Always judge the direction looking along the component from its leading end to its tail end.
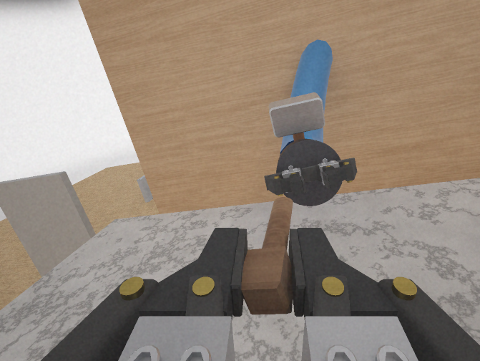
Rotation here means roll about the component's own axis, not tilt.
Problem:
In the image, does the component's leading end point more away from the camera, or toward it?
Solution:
away
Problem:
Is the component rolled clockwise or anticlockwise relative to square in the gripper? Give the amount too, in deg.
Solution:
clockwise, 16 degrees
